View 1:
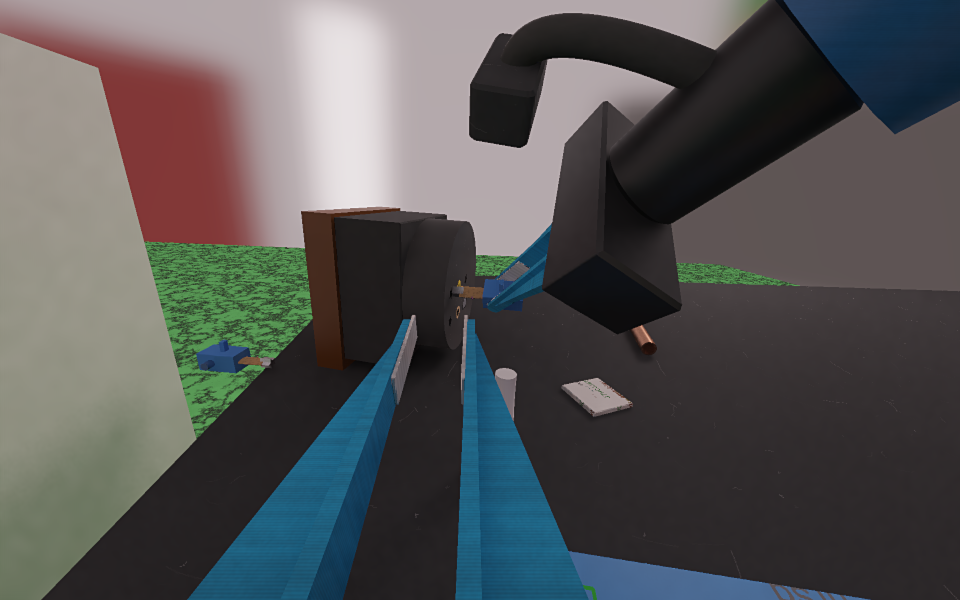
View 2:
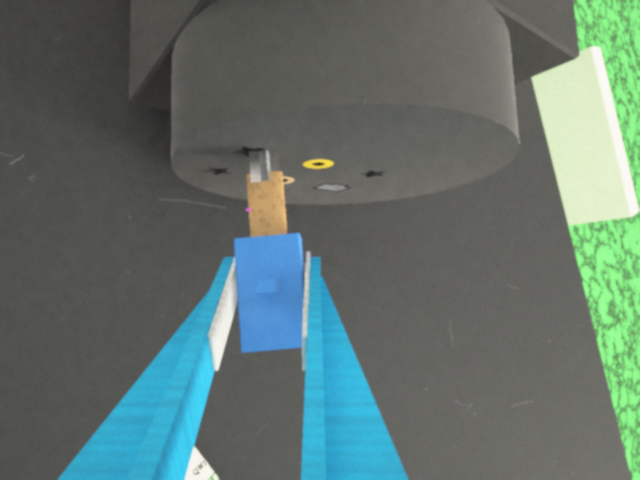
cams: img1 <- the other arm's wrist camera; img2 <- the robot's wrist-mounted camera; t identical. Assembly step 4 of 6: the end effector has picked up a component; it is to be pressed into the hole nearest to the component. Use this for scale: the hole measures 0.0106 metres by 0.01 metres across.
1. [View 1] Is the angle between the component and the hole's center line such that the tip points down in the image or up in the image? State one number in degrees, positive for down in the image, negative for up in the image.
2

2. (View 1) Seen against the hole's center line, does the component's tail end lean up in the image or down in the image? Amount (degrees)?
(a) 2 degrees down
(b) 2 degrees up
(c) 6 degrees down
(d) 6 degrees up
b

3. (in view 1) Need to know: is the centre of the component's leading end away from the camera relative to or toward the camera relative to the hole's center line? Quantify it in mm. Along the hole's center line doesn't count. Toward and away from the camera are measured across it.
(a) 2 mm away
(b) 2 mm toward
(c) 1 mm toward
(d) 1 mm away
a

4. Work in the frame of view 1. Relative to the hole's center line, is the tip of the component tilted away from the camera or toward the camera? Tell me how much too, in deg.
Toward, 3 degrees

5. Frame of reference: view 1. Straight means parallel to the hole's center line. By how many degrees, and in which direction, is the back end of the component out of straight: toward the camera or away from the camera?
3°, away from the camera
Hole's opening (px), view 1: (451, 293)
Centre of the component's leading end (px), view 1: (452, 290)
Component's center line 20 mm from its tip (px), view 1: (477, 292)
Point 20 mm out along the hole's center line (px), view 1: (475, 296)
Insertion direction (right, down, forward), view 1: [-0.98, -0.12, 0.18]
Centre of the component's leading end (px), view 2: (262, 153)
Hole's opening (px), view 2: (250, 151)
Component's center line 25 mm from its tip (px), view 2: (269, 236)
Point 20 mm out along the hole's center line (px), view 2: (251, 218)
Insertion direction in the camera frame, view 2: [-0.03, -0.99, 0.12]
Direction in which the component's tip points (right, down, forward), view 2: [-0.09, -0.99, 0.10]
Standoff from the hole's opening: 0 mm
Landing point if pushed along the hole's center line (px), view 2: (262, 151)
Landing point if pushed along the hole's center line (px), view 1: (452, 290)

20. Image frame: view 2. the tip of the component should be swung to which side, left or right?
right

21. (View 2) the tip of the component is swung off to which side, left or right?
left
